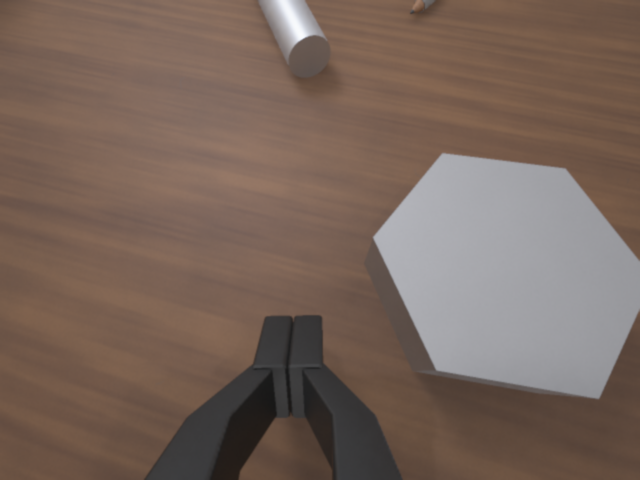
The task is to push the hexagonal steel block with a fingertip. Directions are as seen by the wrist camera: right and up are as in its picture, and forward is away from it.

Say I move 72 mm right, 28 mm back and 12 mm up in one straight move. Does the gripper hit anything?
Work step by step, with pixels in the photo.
Path of the gripper's tip: (294, 339) to (574, 327)
Height above the table: 15 mm to 44 mm
After 31 mm, a finger hits the hexagonal steel block at (418, 331).
Answer: Yes

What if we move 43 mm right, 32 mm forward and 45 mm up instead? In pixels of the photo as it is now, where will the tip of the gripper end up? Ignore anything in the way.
(399, 214)

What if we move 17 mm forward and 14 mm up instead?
(298, 289)

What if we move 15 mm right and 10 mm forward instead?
(338, 331)

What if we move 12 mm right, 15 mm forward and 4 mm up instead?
(328, 315)
